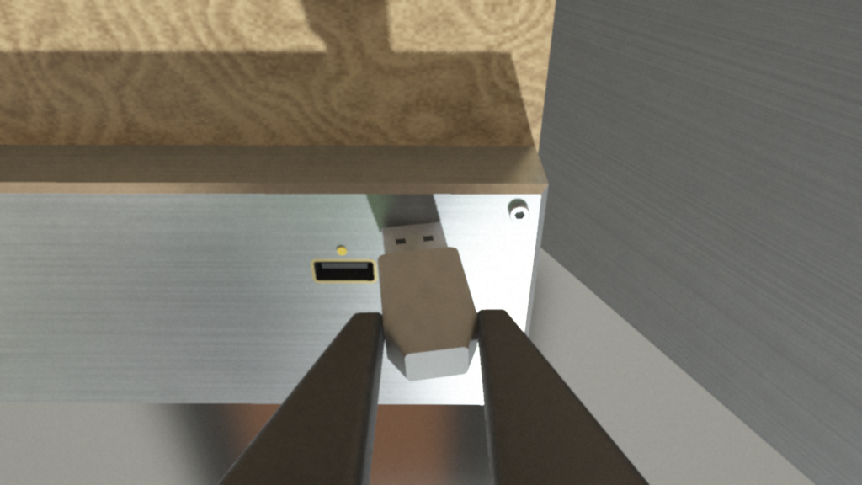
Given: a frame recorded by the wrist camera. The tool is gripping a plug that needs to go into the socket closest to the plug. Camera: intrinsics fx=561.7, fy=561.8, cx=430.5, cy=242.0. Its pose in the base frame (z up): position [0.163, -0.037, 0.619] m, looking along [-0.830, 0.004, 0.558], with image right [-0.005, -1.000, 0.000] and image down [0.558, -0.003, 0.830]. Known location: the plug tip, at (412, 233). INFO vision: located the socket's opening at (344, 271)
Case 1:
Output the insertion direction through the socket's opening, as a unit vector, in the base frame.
[-1.00, 0.00, 0.00]

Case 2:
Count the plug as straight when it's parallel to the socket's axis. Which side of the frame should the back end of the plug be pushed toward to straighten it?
Left

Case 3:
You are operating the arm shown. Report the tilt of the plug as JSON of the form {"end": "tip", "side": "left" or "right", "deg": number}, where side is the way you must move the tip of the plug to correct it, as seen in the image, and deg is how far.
{"end": "tip", "side": "right", "deg": 8}

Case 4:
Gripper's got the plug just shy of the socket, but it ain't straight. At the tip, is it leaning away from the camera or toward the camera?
Away

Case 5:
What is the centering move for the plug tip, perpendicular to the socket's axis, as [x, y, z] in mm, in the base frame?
[0.0, 14.6, 10.1]

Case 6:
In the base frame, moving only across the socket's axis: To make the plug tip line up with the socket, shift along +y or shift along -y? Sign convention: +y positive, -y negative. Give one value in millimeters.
14.6

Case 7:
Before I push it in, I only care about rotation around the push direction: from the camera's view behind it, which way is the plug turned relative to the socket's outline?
Counterclockwise

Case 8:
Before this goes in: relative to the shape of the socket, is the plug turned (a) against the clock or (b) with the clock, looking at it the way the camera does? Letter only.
a

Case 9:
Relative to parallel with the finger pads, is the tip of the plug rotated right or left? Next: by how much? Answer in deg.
8° left

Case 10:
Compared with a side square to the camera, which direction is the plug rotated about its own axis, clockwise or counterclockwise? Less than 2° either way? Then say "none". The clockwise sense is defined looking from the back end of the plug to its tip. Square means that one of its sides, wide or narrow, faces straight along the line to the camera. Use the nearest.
Clockwise

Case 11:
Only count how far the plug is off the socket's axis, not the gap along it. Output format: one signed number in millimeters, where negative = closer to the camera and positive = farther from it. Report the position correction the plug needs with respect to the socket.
12.5

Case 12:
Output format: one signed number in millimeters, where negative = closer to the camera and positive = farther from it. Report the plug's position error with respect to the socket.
-12.5

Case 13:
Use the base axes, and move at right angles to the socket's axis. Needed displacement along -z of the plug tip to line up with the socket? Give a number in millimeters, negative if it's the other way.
-10.1

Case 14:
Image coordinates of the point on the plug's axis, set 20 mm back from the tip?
(424, 296)

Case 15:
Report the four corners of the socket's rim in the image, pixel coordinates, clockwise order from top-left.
(313, 261), (373, 261), (374, 280), (316, 280)

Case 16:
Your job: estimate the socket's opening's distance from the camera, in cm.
12.1 cm

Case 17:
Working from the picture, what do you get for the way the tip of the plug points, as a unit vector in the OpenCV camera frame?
[-0.13, -0.55, 0.82]

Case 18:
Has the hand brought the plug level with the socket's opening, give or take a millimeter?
Yes

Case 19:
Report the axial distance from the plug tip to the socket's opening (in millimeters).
0.9

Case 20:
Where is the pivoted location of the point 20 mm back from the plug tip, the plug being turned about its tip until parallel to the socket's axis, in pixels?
(408, 297)

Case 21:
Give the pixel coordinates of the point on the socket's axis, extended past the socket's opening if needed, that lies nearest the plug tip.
(343, 273)

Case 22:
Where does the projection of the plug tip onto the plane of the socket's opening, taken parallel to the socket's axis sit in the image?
(412, 231)
